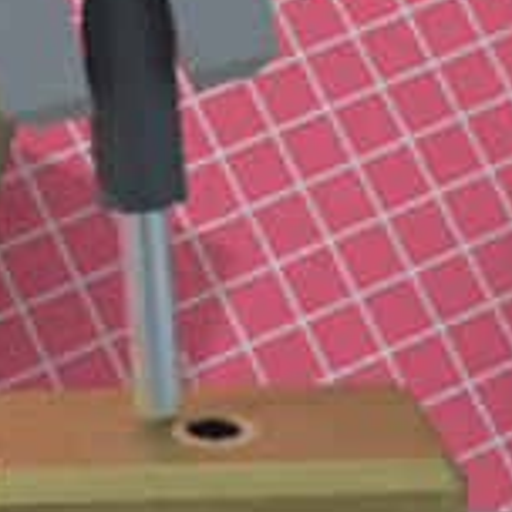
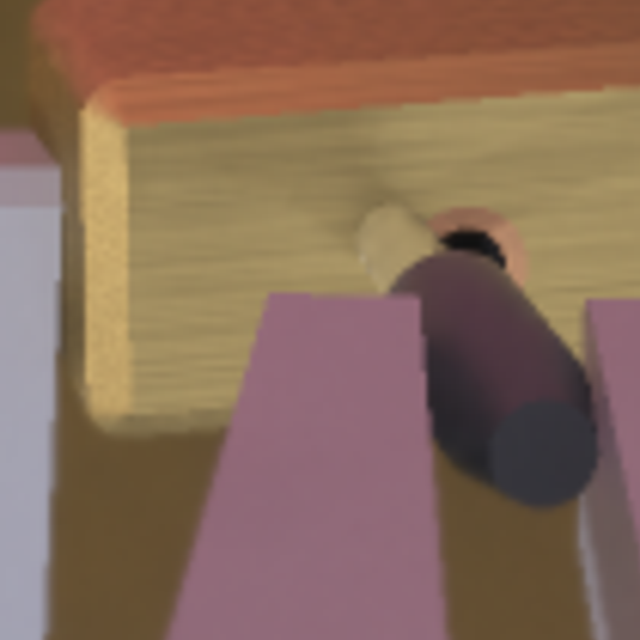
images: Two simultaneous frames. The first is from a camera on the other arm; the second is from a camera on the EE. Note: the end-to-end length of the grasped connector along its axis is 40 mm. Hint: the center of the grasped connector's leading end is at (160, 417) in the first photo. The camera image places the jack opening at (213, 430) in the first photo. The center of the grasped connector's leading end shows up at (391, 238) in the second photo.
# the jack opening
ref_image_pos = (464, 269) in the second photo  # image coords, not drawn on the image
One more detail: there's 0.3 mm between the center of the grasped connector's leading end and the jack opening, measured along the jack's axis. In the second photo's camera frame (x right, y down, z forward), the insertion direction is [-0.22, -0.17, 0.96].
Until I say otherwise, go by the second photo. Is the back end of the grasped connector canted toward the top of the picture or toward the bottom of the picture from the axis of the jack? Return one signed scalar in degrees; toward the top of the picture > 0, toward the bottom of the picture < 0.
+5

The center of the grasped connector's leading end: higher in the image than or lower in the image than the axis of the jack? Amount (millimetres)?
2.1 mm higher

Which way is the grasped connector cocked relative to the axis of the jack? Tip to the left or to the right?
right

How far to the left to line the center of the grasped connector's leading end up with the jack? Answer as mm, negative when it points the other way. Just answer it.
-4.1

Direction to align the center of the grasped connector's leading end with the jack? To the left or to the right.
right

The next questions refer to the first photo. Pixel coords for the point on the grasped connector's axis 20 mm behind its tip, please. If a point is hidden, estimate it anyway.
(139, 176)

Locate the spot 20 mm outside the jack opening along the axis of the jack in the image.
(219, 191)

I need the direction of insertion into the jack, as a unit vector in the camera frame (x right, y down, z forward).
[-0.01, 0.96, 0.27]

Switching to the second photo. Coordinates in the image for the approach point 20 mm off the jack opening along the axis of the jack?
(576, 403)

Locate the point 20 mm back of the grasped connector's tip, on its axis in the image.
(460, 335)

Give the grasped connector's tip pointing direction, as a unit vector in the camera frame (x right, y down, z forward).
[-0.13, -0.08, 0.99]

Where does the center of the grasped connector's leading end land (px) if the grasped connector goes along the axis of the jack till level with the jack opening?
(390, 237)

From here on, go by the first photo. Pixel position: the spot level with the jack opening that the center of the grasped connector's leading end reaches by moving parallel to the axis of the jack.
(160, 420)

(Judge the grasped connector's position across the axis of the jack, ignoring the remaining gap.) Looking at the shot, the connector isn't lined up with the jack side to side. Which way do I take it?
Right

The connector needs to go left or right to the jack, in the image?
Right
